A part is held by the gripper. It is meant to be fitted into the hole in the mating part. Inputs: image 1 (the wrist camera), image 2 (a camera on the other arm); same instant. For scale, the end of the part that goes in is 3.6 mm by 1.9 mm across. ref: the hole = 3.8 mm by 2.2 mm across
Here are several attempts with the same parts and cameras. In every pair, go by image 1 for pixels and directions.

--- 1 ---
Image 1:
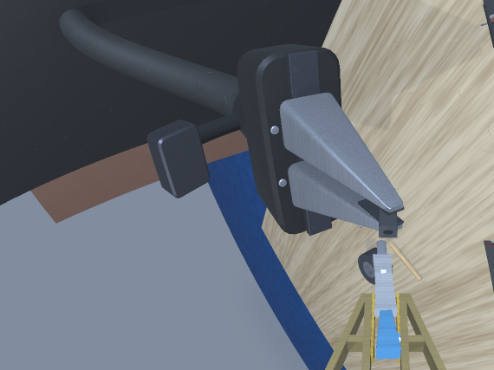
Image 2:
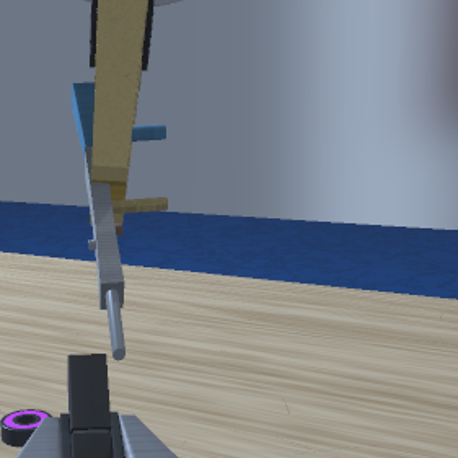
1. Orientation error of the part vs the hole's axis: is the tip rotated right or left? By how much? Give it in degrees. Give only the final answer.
Left, 3°
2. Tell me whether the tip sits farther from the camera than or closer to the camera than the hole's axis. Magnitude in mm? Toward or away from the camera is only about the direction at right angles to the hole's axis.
Farther, 5 mm
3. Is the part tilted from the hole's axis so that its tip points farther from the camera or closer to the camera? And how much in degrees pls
Farther, 2°
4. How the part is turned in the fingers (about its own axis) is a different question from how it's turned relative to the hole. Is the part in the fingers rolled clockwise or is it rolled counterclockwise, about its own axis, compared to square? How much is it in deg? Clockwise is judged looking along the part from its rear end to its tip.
Clockwise, 1°
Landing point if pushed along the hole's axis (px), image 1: (381, 241)

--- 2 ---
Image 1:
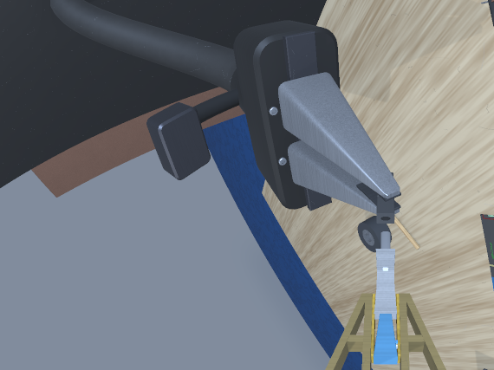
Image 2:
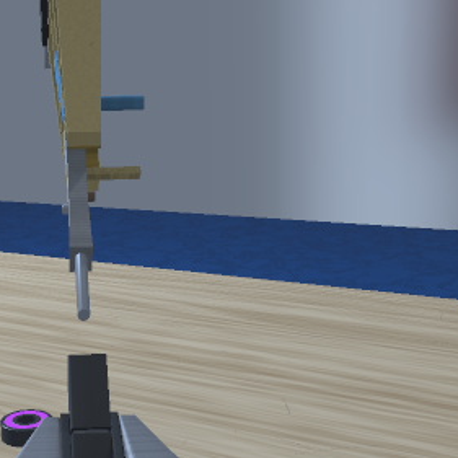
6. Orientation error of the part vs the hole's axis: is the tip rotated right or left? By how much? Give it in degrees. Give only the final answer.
0°
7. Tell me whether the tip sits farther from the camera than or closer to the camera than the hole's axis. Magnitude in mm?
0 mm
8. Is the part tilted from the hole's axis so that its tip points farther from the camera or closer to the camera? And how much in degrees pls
0°
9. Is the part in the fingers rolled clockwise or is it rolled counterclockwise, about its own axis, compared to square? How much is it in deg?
0°
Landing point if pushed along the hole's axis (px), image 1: (385, 218)

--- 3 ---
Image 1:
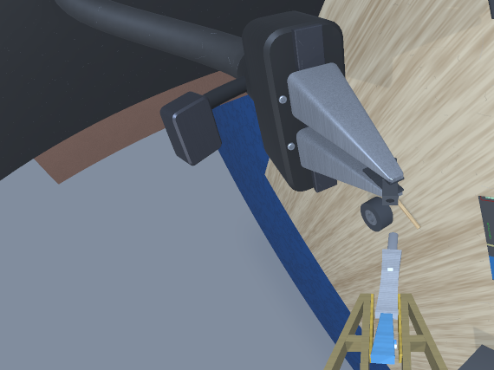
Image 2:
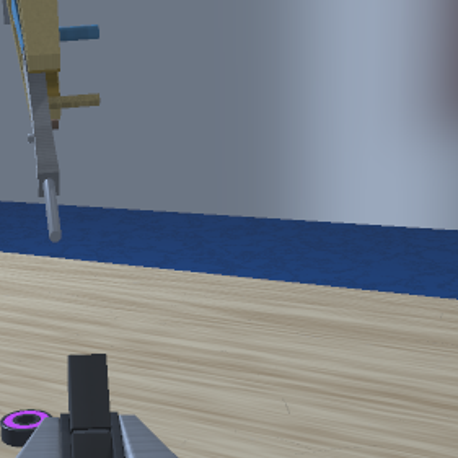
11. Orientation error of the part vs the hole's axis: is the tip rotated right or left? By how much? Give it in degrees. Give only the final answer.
Right, 4°
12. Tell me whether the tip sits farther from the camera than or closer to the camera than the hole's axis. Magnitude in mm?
Closer, 4 mm
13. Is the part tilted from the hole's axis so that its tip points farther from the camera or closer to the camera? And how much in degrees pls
Farther, 5°
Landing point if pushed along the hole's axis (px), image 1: (392, 194)

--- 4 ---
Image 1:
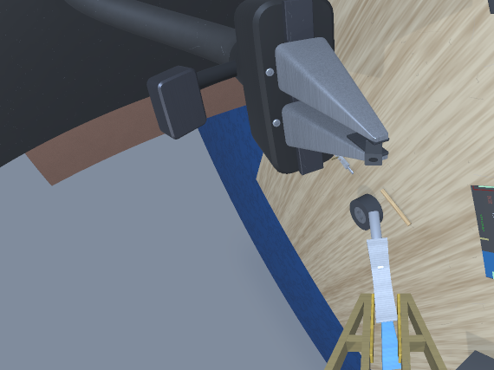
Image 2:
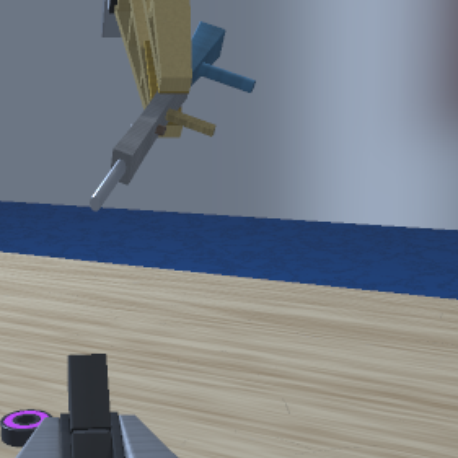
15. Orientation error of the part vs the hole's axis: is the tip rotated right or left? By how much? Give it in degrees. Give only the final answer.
Left, 9°
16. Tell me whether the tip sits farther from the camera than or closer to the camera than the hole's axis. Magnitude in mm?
Farther, 3 mm
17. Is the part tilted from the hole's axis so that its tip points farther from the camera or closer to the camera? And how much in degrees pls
Closer, 29°
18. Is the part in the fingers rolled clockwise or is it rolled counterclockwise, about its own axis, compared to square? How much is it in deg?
Clockwise, 2°
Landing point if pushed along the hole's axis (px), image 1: (375, 165)
